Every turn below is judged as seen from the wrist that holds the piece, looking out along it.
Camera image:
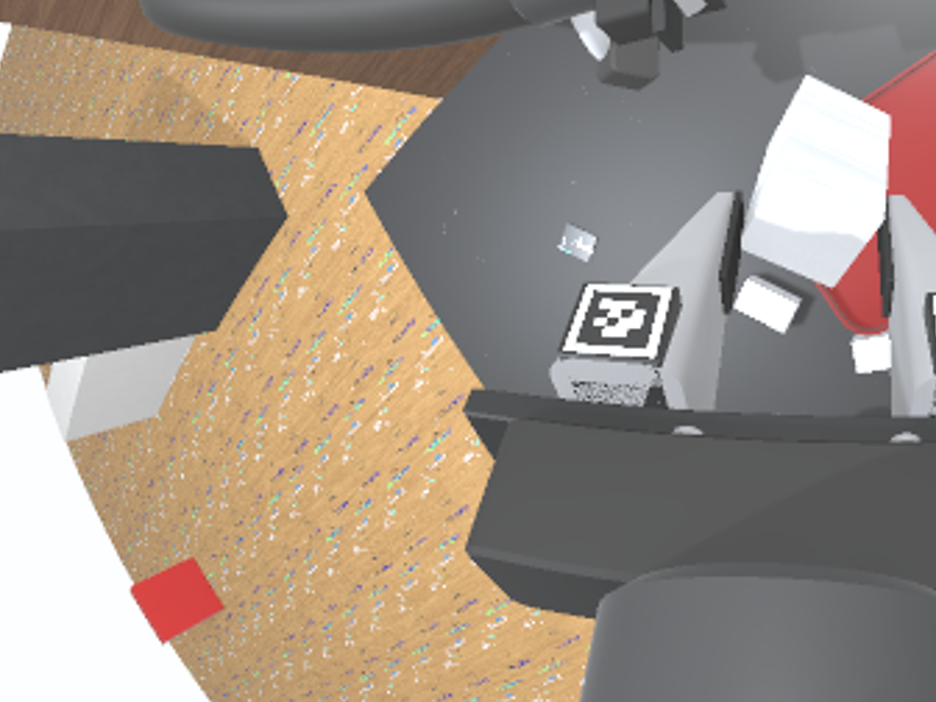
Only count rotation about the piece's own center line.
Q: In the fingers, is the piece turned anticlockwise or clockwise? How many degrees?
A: 25 degrees clockwise
